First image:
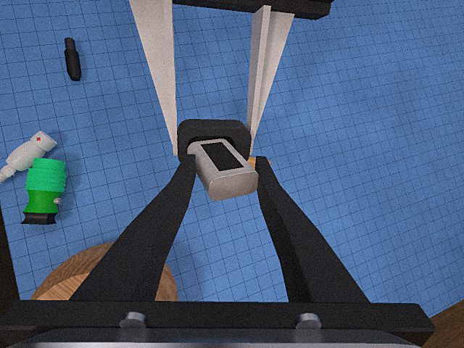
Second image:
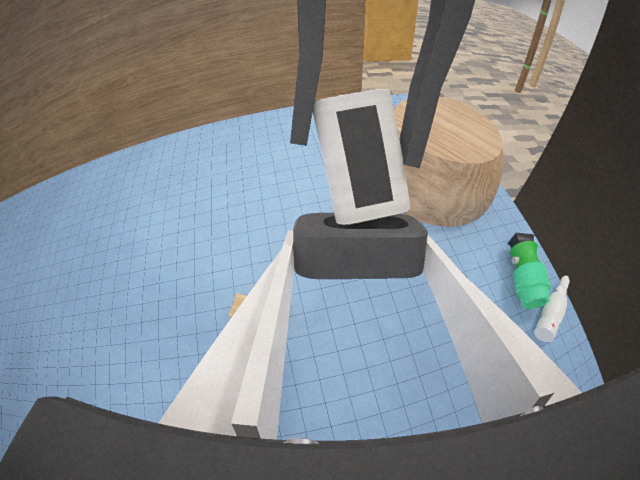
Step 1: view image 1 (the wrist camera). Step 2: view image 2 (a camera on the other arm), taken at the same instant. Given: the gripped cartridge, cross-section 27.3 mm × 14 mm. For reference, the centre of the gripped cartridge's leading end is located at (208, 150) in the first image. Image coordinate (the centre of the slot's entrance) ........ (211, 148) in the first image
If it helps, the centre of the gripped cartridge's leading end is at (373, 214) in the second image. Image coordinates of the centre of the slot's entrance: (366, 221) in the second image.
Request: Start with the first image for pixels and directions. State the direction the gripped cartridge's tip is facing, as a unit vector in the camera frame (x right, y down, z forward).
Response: [-0.38, -0.49, 0.78]

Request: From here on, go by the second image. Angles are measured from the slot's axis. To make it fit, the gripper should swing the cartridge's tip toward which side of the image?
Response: Left

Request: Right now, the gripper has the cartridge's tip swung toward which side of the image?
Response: Right

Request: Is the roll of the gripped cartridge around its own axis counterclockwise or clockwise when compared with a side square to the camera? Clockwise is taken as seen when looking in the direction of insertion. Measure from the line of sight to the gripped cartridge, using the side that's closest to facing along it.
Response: Counterclockwise

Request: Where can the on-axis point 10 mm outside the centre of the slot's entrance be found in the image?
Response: (367, 194)

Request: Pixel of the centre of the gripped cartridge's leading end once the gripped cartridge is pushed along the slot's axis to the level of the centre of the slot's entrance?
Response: (372, 222)

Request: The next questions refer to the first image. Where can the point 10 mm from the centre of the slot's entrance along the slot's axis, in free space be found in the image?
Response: (213, 155)

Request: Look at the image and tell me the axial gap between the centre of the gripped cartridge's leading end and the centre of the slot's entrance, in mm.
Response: 3.0 mm

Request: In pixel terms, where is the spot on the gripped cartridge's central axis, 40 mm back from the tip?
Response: (233, 183)

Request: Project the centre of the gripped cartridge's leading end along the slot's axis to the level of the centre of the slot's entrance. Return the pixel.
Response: (208, 148)

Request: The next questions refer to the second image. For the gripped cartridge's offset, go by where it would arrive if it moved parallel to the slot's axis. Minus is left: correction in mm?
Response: -2.4 mm
